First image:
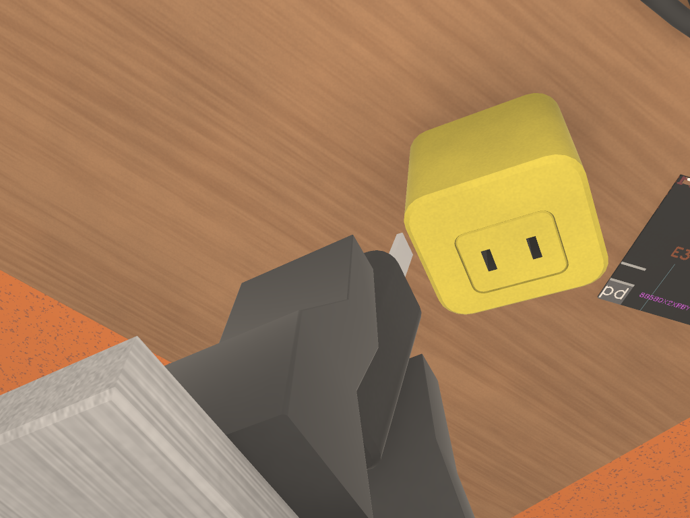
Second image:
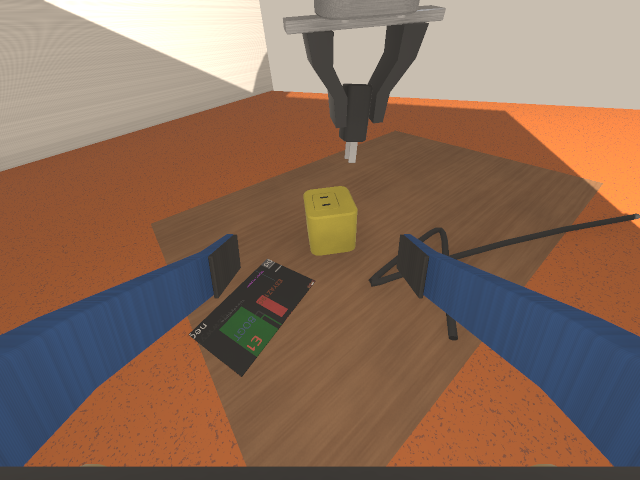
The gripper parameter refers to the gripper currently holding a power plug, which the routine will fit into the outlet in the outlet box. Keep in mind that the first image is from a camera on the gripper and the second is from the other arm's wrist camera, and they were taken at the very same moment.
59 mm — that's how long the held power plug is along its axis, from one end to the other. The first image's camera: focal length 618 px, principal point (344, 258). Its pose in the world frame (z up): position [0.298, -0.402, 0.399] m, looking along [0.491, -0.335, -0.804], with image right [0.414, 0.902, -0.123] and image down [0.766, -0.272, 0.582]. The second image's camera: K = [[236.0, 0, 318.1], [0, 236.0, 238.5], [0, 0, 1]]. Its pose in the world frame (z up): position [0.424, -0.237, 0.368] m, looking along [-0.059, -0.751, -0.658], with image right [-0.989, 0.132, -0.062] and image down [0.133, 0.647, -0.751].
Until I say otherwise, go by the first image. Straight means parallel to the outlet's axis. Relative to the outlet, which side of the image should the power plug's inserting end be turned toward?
Left
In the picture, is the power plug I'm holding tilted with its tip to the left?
No
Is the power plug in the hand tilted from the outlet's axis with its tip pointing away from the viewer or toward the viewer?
Away
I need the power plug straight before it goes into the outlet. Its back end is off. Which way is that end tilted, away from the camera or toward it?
Toward the camera.
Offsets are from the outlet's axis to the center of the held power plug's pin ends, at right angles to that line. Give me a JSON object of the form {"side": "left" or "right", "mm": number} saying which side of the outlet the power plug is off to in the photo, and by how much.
{"side": "left", "mm": 33.1}
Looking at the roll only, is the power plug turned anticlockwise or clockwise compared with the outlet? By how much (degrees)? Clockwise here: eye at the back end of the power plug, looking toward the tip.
Anticlockwise, 2°
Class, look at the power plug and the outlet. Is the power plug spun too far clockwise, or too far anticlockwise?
anticlockwise
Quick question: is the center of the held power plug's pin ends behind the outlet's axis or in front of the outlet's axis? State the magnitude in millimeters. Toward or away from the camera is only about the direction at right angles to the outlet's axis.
In front, 18.7 mm
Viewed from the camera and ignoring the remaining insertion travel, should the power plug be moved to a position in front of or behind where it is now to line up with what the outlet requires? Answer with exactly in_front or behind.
behind
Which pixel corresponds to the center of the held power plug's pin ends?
(381, 250)
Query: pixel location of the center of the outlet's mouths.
(511, 254)
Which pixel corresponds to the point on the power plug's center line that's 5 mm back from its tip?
(376, 261)
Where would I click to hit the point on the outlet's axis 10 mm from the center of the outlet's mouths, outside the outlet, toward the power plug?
(514, 275)
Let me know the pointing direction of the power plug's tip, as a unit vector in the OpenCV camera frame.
[0.27, -0.53, 0.81]
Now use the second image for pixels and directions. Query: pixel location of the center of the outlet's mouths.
(325, 200)
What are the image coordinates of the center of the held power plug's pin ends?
(349, 160)
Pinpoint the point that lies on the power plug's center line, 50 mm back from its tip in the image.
(355, 97)
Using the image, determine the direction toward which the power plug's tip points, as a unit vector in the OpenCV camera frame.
[-0.03, 0.83, 0.56]
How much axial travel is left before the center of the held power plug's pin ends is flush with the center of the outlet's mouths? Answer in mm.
23.5 mm
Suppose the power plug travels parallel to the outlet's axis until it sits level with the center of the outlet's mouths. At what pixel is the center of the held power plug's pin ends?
(349, 183)
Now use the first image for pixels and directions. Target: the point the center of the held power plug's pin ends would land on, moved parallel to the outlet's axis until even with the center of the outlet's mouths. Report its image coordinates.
(387, 200)
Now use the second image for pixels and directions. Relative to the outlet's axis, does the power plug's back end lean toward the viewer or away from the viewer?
Away
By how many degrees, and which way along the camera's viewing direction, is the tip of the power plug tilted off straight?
8° toward the camera
